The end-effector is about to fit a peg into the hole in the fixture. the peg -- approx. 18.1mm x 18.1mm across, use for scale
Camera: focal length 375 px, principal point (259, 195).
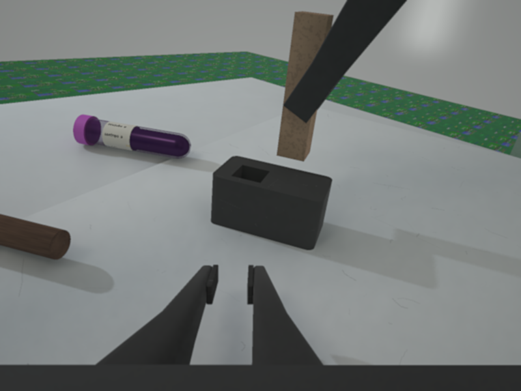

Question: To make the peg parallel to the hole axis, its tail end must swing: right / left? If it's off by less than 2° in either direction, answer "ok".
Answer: ok
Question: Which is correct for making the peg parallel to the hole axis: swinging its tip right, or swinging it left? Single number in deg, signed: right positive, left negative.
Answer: 0
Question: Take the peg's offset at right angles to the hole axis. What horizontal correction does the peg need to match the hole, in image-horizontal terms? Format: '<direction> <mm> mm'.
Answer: left 25.4 mm
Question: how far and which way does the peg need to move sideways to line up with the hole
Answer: 25.4 mm left
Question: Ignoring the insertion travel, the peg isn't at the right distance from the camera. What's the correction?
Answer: Bring it closer to the camera.
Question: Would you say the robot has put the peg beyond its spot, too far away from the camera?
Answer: Yes
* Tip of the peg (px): (293, 153)
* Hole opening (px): (251, 173)
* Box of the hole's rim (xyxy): [231, 164, 269, 183]
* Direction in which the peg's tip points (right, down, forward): [-0.10, 0.87, 0.49]
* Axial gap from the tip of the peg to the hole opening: 7.8 mm
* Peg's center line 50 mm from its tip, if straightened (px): (305, 75)
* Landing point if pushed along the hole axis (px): (291, 164)
